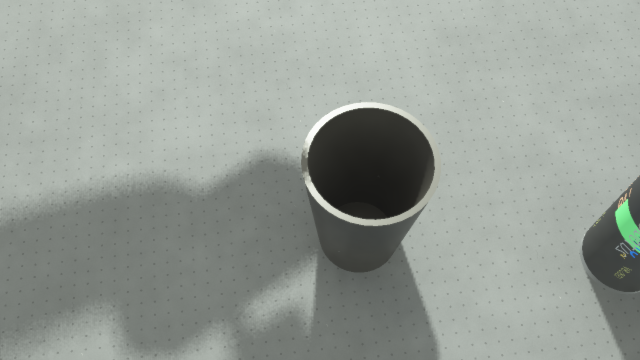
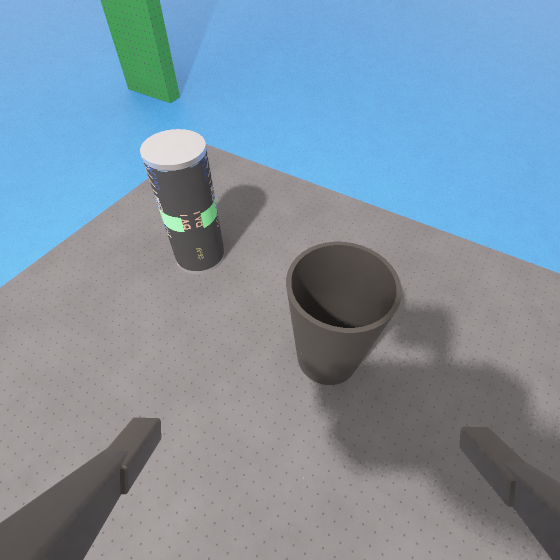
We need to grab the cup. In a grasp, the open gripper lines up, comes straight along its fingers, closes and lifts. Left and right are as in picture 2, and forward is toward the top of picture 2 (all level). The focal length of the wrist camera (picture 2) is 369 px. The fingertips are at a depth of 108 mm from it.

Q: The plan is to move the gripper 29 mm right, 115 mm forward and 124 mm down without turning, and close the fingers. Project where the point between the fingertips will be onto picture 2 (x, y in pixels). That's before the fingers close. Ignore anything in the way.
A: (330, 322)

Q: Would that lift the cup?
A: Yes.

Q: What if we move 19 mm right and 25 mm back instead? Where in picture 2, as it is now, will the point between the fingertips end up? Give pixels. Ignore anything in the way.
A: (391, 536)

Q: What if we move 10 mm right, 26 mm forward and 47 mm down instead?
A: (323, 403)

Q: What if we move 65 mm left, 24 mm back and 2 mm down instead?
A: (58, 533)

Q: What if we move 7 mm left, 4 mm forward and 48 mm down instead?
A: (283, 459)
